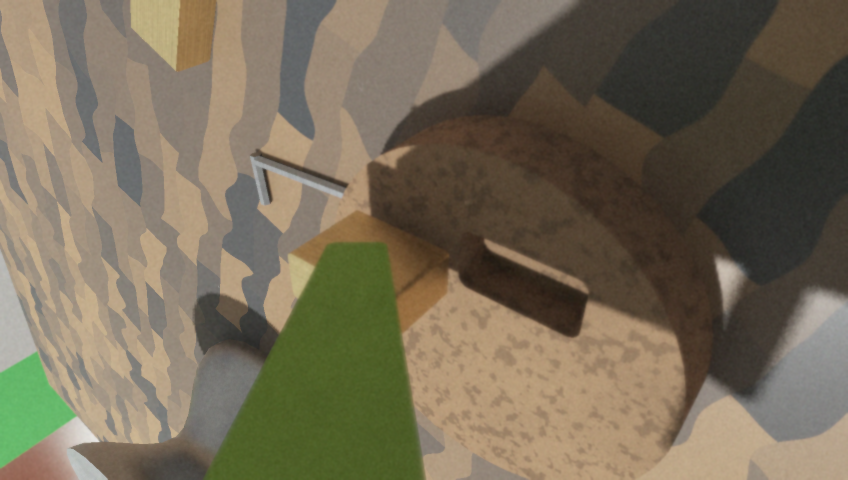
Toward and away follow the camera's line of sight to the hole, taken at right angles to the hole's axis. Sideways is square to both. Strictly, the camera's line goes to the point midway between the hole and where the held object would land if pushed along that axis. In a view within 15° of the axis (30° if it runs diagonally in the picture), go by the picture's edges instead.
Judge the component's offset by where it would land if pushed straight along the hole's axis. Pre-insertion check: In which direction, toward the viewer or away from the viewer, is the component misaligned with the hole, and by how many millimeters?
Away from the viewer, 16 mm

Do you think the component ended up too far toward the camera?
No

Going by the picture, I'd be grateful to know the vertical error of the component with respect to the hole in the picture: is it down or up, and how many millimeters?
Up, 23 mm

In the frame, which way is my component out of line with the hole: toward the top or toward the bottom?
top

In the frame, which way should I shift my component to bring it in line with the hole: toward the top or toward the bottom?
bottom
